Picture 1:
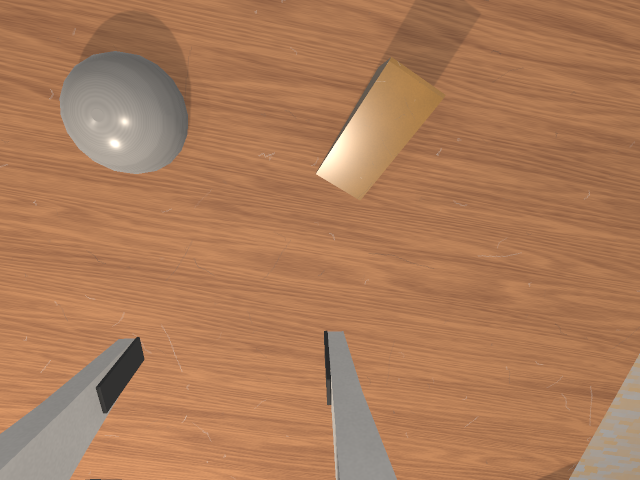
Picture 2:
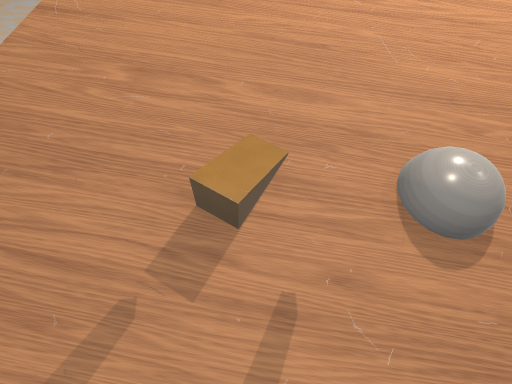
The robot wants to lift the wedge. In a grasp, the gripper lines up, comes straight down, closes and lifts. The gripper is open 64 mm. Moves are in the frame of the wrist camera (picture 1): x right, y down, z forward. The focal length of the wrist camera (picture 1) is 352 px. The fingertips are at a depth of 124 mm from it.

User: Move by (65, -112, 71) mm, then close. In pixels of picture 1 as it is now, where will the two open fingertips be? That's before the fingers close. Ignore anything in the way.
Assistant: (324, 106) and (439, 102)

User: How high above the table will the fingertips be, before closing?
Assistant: 14 mm

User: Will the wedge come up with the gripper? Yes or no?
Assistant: Yes
